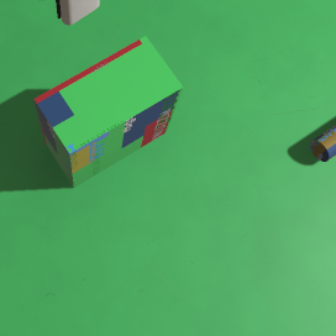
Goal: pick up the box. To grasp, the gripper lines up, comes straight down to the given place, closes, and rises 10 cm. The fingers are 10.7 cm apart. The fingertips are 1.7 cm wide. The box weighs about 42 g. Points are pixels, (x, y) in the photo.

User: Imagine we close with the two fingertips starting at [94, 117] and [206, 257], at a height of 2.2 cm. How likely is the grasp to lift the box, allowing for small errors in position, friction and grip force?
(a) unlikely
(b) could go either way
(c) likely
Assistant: a
